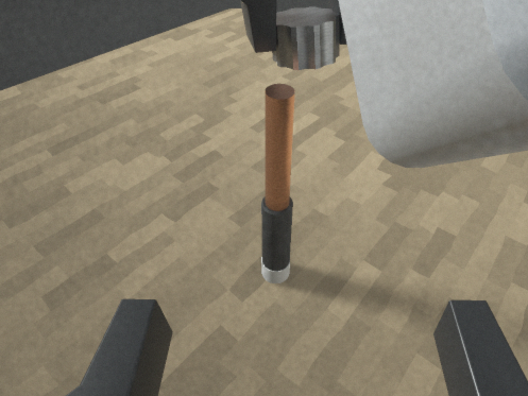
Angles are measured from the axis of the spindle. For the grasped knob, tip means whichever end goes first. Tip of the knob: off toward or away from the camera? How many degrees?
Toward, 5.4°
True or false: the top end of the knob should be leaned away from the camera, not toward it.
False
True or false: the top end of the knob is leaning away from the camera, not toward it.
True
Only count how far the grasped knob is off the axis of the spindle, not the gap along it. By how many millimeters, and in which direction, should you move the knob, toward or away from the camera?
19 mm toward the camera
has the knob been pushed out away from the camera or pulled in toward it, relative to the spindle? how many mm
pushed out away from the camera, 19 mm
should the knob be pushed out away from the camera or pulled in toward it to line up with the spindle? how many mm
pulled in toward the camera, 19 mm
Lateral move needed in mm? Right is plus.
-7 mm
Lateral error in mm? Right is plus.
7 mm
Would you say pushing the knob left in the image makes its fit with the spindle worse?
No
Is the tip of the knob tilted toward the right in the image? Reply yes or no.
yes
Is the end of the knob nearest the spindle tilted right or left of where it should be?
right
